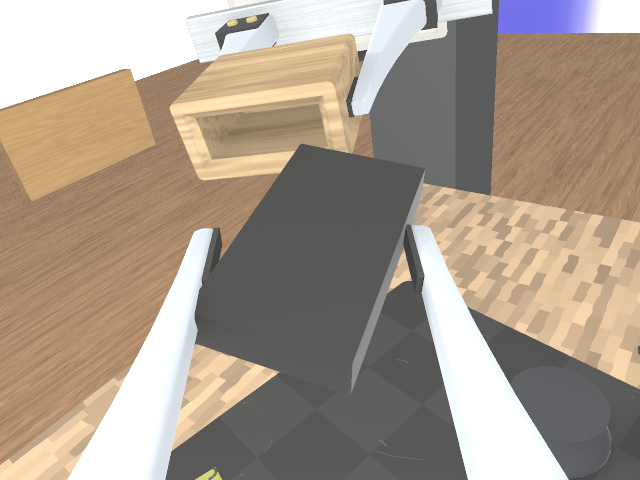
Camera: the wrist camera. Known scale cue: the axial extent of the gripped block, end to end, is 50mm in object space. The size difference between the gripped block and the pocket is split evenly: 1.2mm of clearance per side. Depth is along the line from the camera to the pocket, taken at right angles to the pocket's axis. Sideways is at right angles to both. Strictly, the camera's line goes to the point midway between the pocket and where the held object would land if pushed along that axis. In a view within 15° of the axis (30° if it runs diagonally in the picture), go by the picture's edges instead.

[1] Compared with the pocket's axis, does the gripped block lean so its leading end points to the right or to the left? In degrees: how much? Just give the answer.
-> right, 7 degrees
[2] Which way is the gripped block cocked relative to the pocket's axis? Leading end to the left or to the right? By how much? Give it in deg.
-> right, 7 degrees
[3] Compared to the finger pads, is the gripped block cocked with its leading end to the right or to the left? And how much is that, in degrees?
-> right, 22 degrees
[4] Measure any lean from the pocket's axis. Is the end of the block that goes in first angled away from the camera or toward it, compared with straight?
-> toward
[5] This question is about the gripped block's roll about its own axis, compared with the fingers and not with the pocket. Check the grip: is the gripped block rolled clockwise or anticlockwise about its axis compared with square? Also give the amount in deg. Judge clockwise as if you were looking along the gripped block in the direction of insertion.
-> anticlockwise, 1 degree
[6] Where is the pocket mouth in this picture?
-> [259, 136]
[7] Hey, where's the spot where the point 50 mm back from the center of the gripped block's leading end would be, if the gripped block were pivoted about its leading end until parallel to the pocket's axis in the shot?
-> [319, 347]
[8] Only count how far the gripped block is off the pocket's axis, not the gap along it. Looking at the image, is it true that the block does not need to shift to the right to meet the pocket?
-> Yes
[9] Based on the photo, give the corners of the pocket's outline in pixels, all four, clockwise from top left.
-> [192, 121], [316, 105], [326, 151], [209, 163]
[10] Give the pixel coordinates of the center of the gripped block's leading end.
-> [361, 170]
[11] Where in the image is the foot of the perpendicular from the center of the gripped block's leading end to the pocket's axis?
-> [252, 147]
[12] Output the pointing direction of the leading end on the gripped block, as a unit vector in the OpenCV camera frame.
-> [0.35, -0.67, 0.65]
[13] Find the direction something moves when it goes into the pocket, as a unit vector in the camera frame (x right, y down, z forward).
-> [0.18, -0.62, 0.76]
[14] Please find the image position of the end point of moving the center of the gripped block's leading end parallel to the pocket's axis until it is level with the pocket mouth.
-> [364, 158]
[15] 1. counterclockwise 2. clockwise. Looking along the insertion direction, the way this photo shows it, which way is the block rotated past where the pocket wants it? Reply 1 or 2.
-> 2
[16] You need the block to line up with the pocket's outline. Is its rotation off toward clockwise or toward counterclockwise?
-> It's off toward clockwise.
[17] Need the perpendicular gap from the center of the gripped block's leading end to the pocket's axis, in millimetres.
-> 25.0 mm
